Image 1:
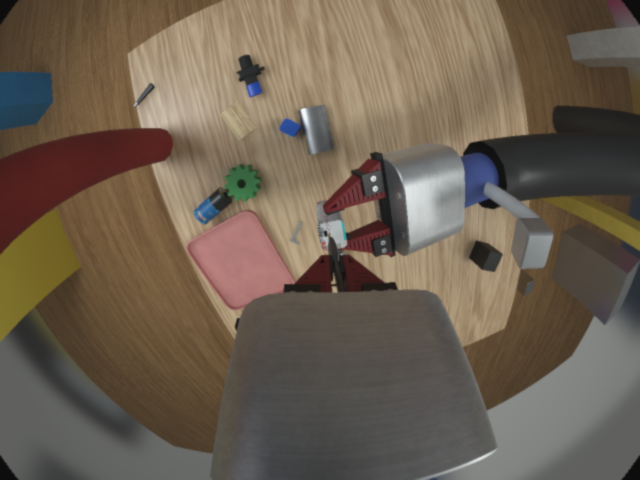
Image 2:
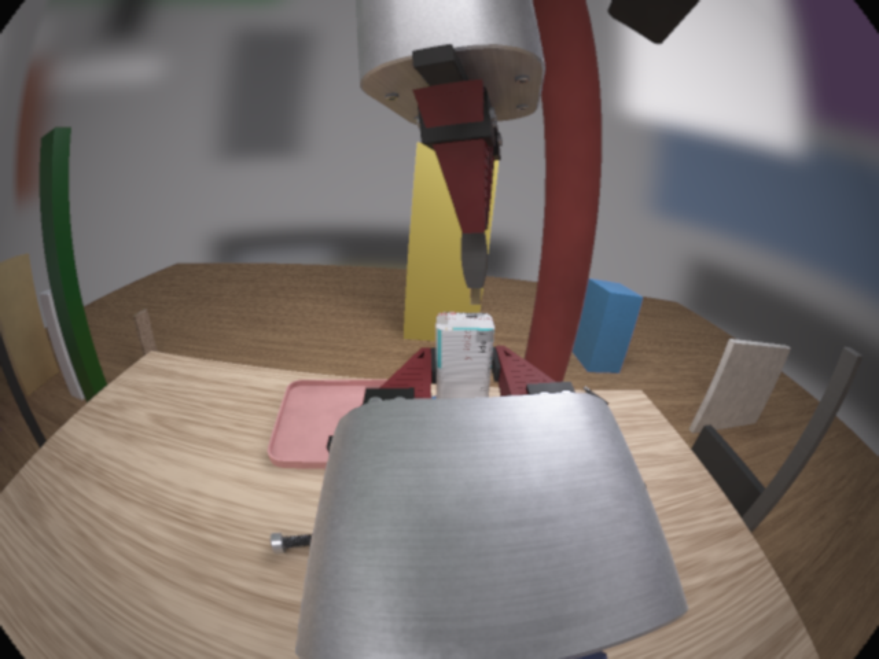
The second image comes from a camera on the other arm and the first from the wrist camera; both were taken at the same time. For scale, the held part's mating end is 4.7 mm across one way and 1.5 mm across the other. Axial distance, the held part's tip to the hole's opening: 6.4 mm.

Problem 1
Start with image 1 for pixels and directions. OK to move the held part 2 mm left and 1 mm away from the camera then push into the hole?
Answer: No. Tilt the held part's tail end 2 deg left and 4 deg towards the camera, pivoting on its tip. Roll it 12 deg counterclockwise, as seen from its tail end. Then make that move, and guide it straight in.
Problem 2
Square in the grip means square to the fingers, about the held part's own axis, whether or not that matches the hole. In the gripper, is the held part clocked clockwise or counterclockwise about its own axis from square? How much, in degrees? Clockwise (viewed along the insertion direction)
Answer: Can't tell exactly from this view: somewhere between 28 deg clockwise and 8 deg counterclockwise. I'd look again from closer, or from another side.
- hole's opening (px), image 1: (325, 233)
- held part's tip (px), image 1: (329, 235)
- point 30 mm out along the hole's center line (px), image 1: (328, 255)
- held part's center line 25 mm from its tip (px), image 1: (333, 256)
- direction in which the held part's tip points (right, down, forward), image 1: [-0.08, -0.53, 0.85]
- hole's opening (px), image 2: (471, 316)
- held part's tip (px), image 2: (475, 304)
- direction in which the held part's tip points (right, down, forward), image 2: [0.06, 0.91, 0.41]
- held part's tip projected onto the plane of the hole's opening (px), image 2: (475, 318)
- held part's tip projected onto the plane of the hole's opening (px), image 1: (328, 231)
